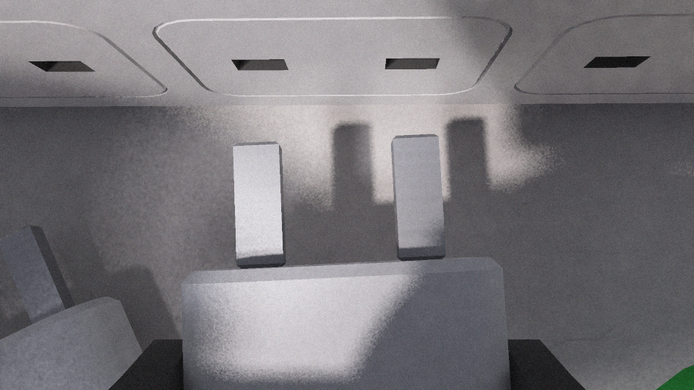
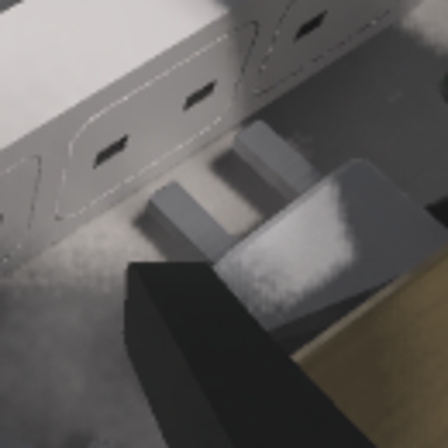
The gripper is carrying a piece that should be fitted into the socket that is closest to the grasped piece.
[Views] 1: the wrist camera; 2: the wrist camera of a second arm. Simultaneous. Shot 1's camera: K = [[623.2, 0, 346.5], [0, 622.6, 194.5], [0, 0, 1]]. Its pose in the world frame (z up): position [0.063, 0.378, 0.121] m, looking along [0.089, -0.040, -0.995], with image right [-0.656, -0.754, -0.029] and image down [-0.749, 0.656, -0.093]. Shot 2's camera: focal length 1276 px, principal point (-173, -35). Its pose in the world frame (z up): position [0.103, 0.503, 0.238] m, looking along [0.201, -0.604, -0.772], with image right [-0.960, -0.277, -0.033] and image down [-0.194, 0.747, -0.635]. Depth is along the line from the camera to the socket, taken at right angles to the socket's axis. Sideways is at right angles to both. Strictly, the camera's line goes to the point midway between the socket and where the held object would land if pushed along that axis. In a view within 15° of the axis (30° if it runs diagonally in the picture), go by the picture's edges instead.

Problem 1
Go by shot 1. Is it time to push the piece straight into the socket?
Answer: No. Tilt the piece's tail end 3 degrees left, pivoting on its tip. Shift the piece 2 mm to the far side. Then slide it straight in.
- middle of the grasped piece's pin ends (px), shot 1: (335, 140)
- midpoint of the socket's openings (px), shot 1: (335, 64)
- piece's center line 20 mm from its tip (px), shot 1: (342, 283)
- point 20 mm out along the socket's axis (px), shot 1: (335, 201)
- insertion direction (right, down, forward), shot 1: [0.00, -1.00, 0.09]
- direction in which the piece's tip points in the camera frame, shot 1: [-0.05, -0.99, 0.10]
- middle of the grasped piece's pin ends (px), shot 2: (201, 161)
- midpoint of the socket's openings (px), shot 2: (156, 123)
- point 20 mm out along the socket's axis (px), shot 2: (232, 201)
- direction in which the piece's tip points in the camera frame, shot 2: [-0.58, -0.61, 0.53]
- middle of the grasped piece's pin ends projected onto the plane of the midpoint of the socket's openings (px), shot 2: (158, 117)
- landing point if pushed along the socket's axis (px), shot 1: (336, 60)
